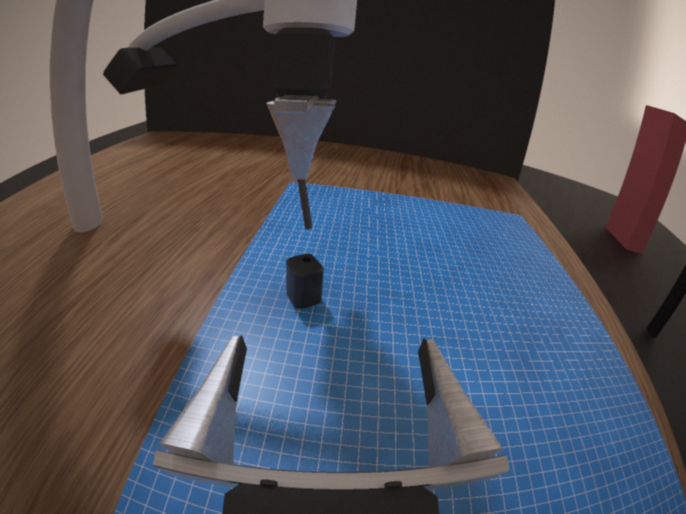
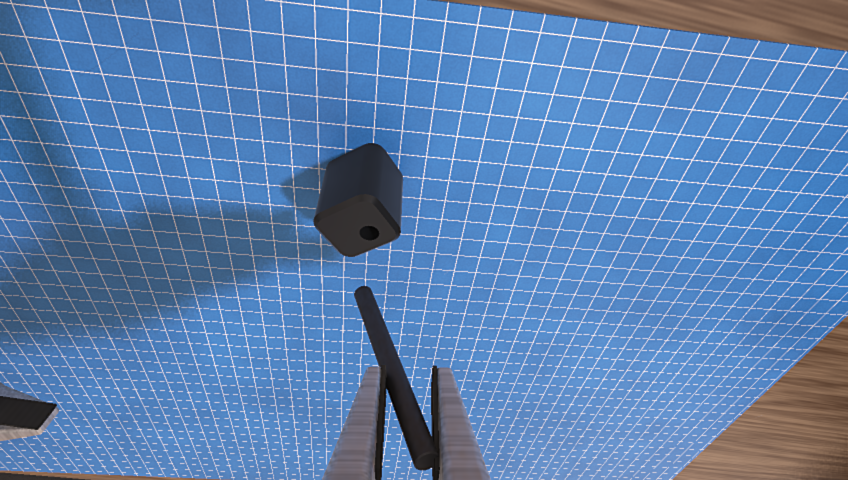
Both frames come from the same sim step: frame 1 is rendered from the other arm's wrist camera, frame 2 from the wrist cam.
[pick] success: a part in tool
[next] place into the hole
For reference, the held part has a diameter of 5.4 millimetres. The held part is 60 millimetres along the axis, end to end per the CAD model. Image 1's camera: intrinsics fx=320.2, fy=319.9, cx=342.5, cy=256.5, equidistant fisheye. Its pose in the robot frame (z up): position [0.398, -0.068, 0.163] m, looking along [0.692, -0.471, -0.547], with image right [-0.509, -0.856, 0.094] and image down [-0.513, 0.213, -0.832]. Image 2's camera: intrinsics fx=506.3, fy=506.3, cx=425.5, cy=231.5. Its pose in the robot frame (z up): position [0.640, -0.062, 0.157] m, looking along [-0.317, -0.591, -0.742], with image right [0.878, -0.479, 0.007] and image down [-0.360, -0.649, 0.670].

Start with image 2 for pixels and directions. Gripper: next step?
Tilt the part's tail end 16 deg left and 15 deg farther from the camera, pivoting on its leading end. Shift the part 0.5 mm closer to the camera. Then slide it straight in.
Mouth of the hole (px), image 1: (306, 259)
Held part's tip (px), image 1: (308, 228)
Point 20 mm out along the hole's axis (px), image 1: (307, 235)
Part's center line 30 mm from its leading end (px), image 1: (302, 185)
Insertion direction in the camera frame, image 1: [-0.09, 0.83, 0.55]
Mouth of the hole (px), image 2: (369, 233)
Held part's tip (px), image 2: (362, 292)
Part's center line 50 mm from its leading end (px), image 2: (412, 423)
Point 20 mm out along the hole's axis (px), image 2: (364, 277)
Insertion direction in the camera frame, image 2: [-0.01, -0.67, 0.74]
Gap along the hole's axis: 25.8 mm
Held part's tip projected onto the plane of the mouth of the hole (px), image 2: (369, 234)
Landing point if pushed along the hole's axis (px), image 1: (307, 259)
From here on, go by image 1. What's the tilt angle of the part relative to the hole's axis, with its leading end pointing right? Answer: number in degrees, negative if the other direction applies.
11
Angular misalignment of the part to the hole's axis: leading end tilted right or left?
Right
